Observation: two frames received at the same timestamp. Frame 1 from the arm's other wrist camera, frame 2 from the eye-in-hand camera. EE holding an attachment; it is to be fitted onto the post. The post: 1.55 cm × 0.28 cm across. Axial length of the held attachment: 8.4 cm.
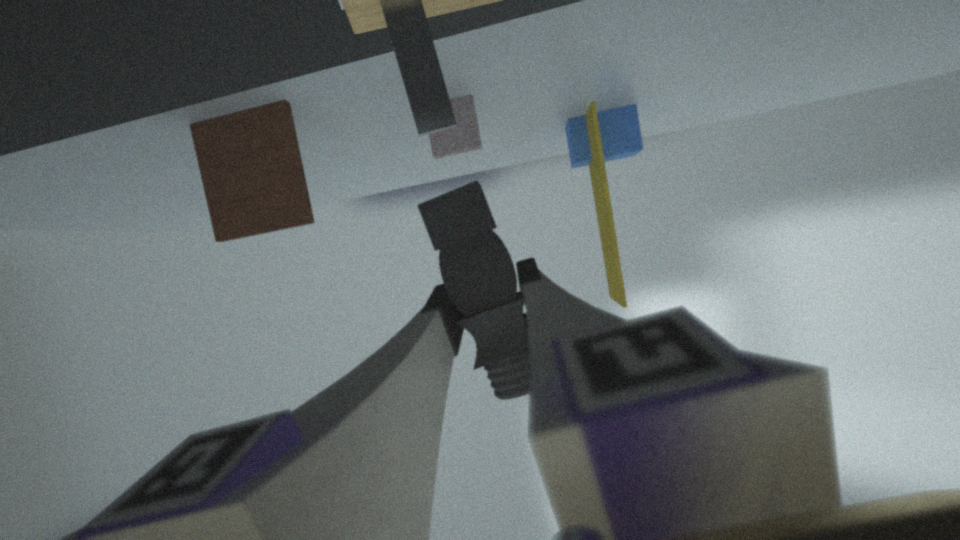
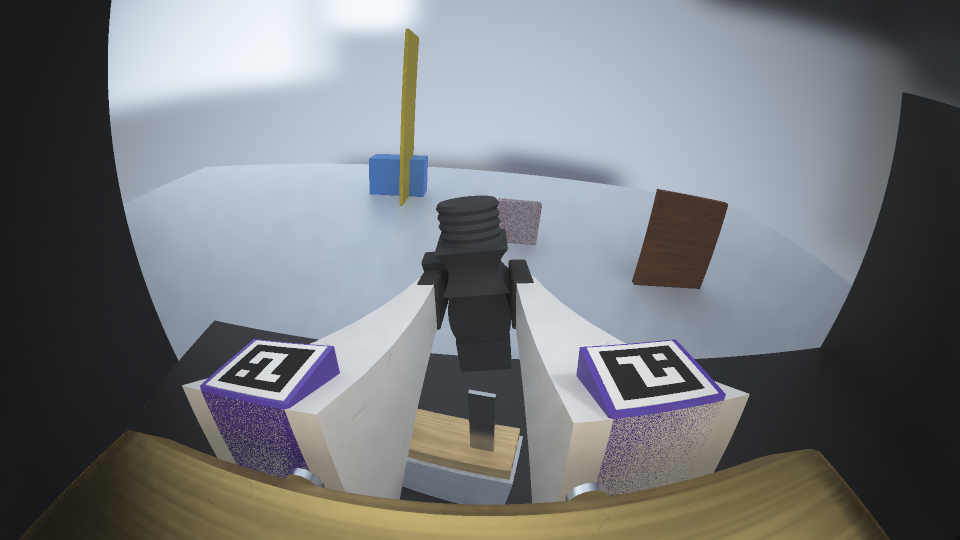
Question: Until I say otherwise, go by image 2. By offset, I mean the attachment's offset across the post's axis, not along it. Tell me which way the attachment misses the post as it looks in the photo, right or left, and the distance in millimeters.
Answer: Right, 2.3 millimeters
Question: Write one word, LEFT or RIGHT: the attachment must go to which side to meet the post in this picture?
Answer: LEFT
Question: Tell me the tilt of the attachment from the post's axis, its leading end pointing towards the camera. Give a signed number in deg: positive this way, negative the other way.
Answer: -1
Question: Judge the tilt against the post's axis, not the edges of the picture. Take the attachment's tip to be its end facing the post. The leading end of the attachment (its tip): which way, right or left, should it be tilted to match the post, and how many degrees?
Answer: Left, 5°
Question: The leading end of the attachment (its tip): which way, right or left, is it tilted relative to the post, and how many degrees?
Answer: Right, 5°
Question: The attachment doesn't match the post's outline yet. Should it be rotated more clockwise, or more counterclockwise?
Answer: It should be rotated more clockwise.
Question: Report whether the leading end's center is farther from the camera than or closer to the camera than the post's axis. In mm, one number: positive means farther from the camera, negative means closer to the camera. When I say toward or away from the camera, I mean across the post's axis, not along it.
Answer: -1.8
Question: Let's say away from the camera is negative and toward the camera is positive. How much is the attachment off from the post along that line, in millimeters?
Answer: +1.8 mm
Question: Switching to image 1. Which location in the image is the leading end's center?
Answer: (449, 194)
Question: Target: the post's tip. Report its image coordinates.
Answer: (437, 130)
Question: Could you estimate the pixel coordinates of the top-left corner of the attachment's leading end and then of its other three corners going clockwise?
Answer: (416, 204), (477, 179), (480, 184), (424, 207)
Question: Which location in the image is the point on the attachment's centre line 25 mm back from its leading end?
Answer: (472, 253)
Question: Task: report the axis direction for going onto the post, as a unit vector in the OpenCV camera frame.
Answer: [-0.28, -0.96, -0.07]
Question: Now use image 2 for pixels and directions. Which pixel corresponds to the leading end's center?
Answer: (486, 362)
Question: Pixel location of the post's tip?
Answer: (482, 393)
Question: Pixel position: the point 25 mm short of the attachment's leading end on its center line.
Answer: (481, 323)
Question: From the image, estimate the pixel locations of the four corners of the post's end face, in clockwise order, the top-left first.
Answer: (469, 389), (496, 394), (495, 397), (467, 393)
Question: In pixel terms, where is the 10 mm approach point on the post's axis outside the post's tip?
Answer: (482, 381)
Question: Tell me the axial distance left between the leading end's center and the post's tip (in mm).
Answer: 25.4
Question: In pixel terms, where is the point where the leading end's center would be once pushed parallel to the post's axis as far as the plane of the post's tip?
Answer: (486, 395)
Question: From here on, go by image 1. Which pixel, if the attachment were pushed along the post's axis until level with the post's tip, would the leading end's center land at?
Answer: (431, 131)
